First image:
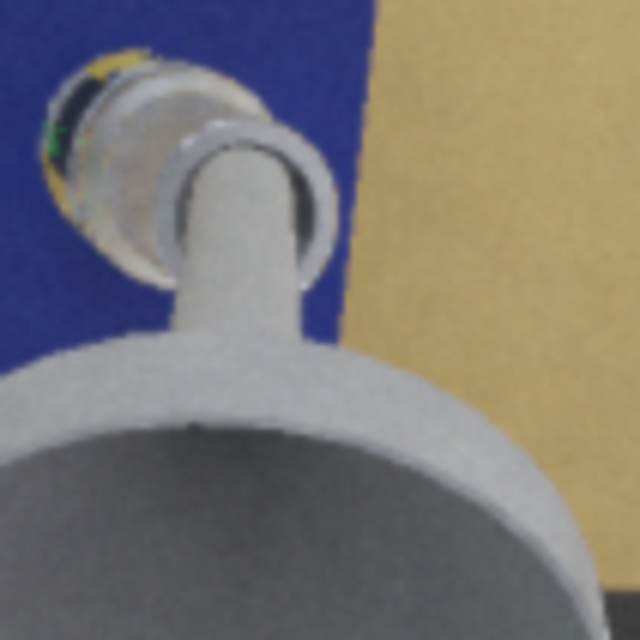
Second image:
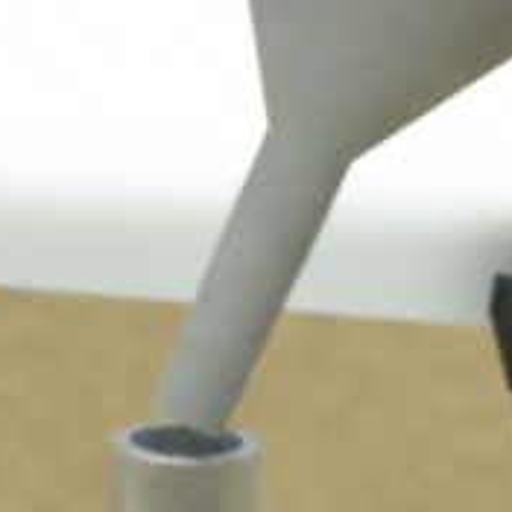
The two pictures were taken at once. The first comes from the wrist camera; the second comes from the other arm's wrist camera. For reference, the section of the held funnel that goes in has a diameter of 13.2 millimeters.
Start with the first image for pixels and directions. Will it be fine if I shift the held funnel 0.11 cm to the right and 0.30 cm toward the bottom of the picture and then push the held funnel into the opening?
No. Swing the held funnel's rear end 14° to the right and 19° toward the top of the picture, pivoting on its tip. Then make that move, and push it straight in.
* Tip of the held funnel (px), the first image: [242, 194]
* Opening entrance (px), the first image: [246, 218]
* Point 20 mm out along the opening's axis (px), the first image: [291, 246]
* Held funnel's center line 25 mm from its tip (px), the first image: [236, 313]
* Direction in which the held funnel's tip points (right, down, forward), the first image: [0.00, -0.65, 0.76]
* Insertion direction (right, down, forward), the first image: [-0.25, -0.35, 0.90]
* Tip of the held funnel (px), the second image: [184, 423]
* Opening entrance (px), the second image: [186, 440]
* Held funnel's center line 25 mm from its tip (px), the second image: [258, 258]
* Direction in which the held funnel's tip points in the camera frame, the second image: [-0.41, 0.91, -0.02]
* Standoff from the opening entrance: 0.33 cm
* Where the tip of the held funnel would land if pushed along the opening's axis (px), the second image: [183, 446]
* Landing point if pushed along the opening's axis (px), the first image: [235, 190]
